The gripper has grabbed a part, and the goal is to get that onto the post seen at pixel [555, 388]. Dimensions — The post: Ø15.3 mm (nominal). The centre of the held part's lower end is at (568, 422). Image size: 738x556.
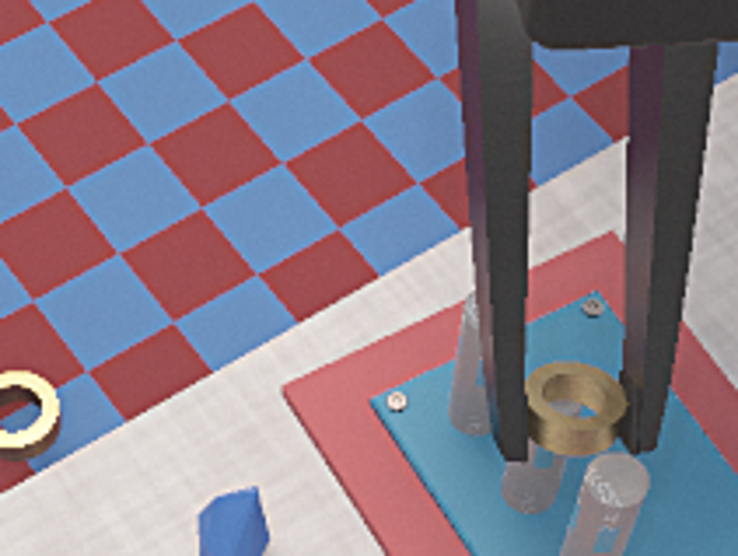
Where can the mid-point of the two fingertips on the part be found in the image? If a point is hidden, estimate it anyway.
(572, 449)

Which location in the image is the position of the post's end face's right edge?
(577, 393)

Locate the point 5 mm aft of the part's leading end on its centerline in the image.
(572, 406)

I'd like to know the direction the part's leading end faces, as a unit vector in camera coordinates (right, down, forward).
[-0.07, 0.66, 0.75]

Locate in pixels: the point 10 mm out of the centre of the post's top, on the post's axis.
(561, 365)

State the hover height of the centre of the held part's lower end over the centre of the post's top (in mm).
7.5 mm

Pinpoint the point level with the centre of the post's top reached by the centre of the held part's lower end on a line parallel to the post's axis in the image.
(564, 438)

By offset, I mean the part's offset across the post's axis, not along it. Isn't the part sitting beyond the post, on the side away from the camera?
No

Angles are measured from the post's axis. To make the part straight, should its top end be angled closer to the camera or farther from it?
It should be angled closer to the camera.
